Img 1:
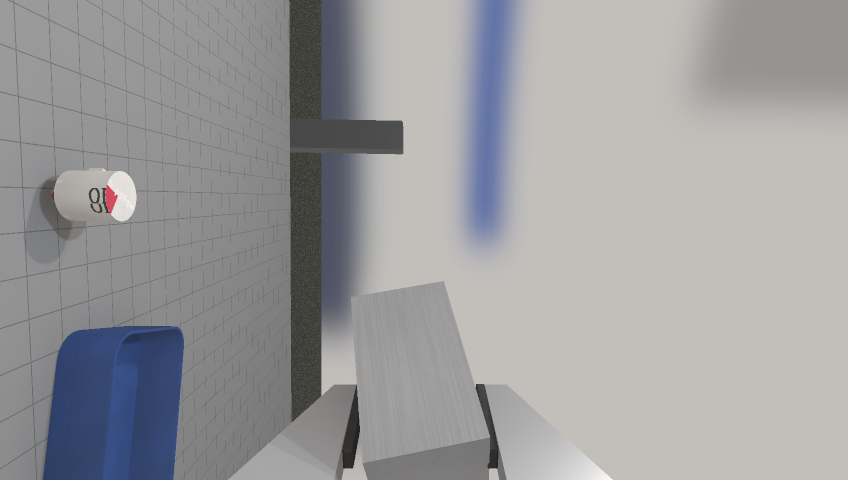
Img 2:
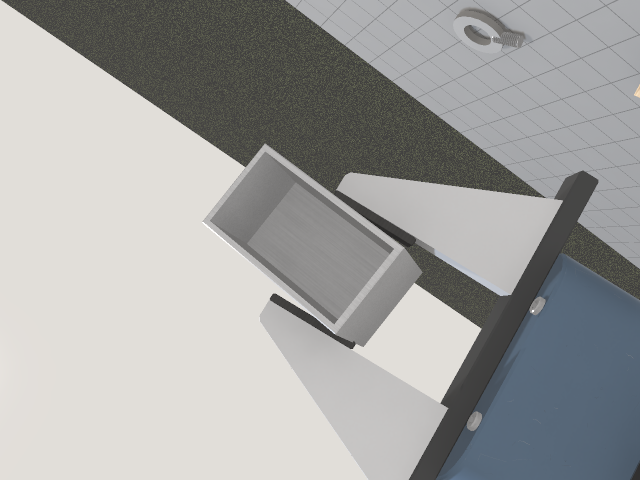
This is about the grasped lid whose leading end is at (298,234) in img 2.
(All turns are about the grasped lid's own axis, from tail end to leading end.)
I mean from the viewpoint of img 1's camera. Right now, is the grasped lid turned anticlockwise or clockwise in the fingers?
Anticlockwise
